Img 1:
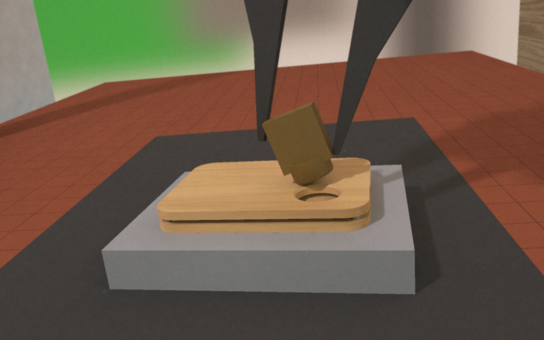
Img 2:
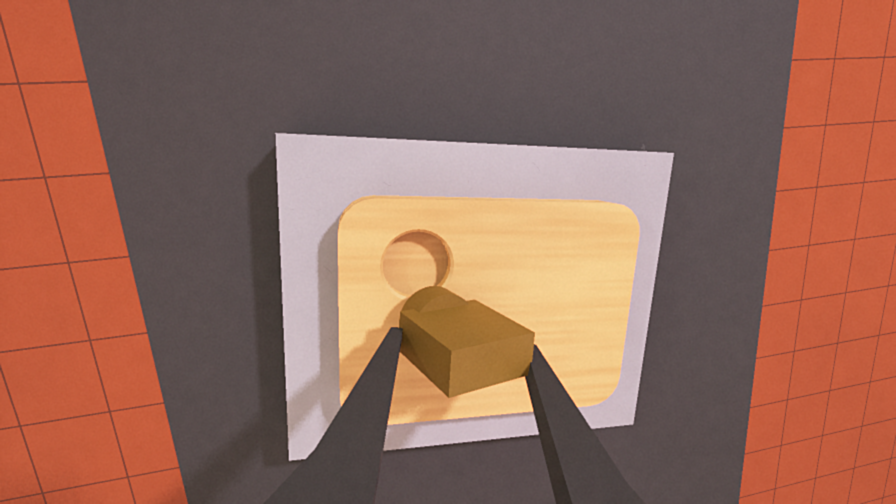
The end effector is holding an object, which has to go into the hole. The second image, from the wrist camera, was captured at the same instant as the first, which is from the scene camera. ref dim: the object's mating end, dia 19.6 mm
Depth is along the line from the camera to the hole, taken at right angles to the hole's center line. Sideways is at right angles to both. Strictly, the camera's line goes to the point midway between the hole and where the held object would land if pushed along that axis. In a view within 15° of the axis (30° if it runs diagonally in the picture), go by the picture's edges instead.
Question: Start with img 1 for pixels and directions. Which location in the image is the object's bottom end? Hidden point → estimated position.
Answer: (314, 175)
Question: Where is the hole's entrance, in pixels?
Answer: (317, 192)
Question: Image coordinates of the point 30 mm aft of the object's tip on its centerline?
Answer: (289, 116)
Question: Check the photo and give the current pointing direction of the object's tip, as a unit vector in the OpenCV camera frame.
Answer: [0.39, 0.90, 0.20]
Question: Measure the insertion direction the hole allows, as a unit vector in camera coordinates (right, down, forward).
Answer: [0.10, 0.95, 0.30]
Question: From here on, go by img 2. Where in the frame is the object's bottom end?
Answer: (427, 316)
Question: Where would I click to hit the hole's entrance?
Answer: (417, 266)
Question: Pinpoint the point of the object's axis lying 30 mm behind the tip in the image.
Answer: (489, 360)
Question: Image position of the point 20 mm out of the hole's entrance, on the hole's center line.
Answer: (430, 285)
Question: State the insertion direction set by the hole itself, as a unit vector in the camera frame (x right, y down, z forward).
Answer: [-0.22, -0.23, 0.95]
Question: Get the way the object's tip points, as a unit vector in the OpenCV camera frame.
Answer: [-0.52, -0.24, 0.82]
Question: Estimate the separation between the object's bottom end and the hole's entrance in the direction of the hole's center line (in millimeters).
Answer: 3.1 mm
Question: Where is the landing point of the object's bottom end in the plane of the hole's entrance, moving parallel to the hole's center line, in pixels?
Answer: (425, 313)
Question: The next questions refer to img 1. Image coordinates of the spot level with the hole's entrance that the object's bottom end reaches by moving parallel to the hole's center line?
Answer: (315, 181)
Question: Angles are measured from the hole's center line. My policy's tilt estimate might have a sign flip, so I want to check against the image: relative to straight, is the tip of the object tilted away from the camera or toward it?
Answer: The tip is tilted toward the camera.
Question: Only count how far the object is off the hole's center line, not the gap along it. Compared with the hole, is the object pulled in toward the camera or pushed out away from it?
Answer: Pushed out
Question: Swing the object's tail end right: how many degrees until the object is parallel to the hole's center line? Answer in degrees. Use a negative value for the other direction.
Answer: +18.0
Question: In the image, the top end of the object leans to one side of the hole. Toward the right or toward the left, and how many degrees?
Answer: Toward the left, 18.0°
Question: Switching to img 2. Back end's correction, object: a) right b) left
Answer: b
